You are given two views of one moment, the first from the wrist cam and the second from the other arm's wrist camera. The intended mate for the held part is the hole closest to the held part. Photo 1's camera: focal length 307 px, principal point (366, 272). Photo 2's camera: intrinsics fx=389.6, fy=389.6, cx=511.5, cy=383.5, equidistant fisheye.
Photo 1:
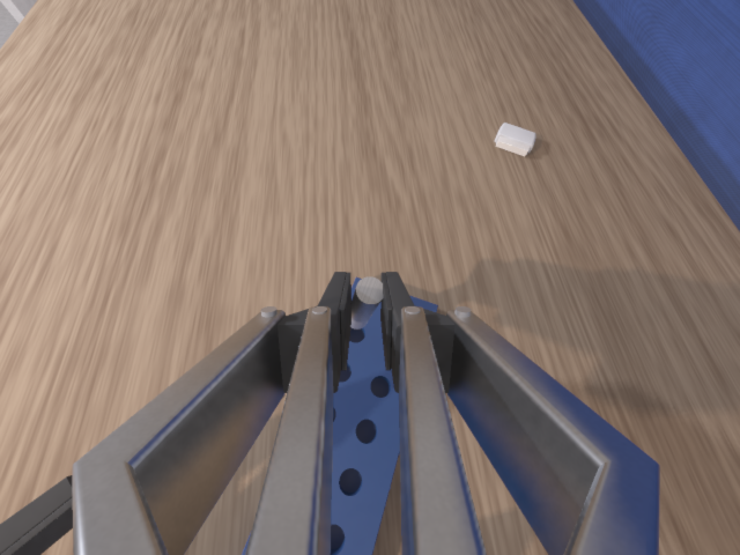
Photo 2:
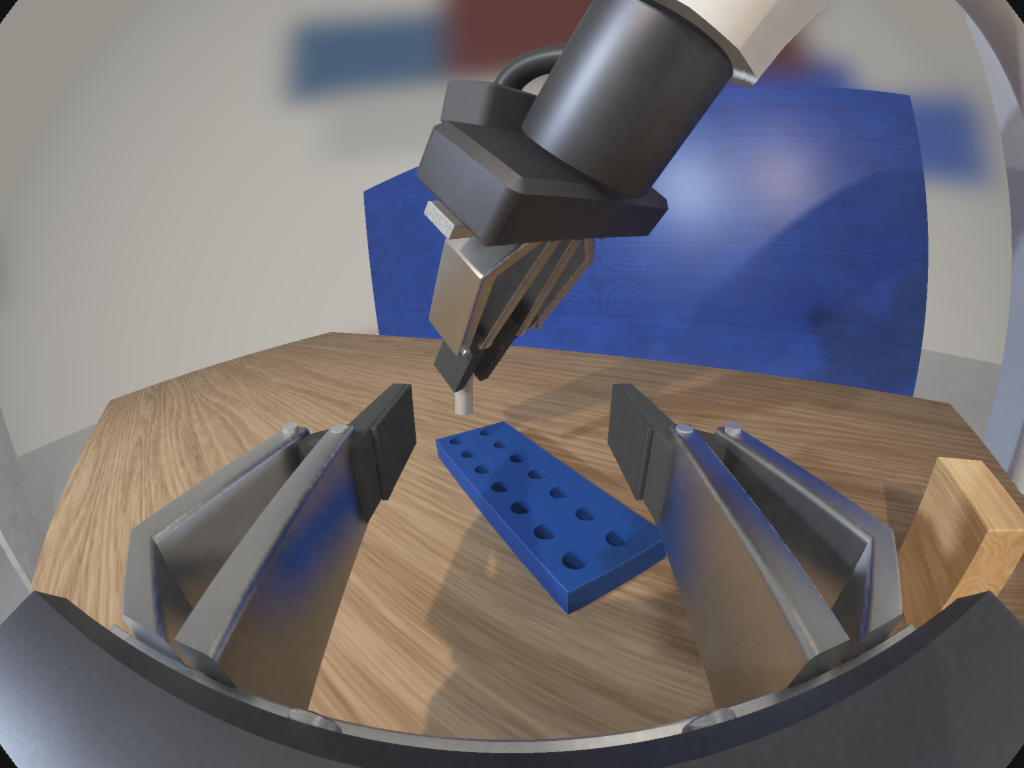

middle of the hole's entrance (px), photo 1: (355, 333)
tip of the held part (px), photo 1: (357, 318)
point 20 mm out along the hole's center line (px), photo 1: (356, 324)
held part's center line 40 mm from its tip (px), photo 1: (368, 294)
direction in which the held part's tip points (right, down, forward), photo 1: [-0.15, 0.39, 0.91]
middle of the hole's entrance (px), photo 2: (469, 453)
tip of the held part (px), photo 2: (464, 412)
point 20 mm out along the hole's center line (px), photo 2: (465, 427)
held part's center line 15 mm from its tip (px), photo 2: (463, 389)
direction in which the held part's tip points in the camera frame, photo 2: [-0.03, 0.96, 0.27]
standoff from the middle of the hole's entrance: 31 mm
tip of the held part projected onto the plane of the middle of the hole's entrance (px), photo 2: (469, 453)
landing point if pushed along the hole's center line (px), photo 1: (355, 333)

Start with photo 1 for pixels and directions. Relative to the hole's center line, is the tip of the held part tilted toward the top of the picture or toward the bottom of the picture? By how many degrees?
up, 3 deg

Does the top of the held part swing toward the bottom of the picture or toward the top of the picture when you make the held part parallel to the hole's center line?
up

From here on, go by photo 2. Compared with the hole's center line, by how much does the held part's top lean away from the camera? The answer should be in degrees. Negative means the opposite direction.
1
